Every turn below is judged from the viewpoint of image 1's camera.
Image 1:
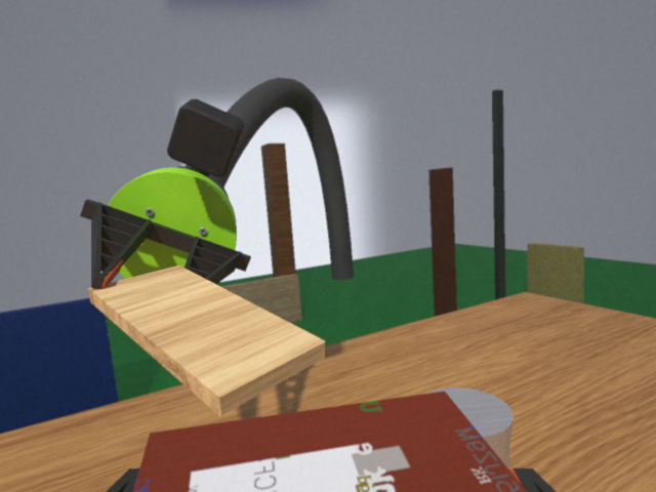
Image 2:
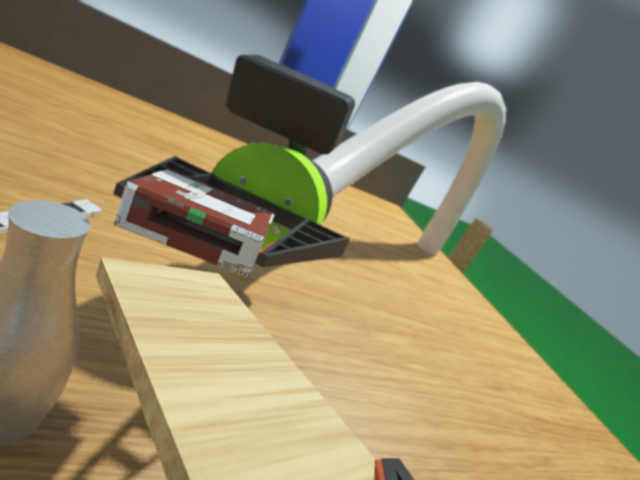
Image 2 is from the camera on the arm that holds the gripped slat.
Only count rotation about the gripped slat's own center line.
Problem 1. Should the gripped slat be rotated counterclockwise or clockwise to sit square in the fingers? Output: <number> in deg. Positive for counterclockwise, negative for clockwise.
-28
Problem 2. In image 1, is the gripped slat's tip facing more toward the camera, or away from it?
toward
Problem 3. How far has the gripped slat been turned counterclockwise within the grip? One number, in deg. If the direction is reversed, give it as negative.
+28
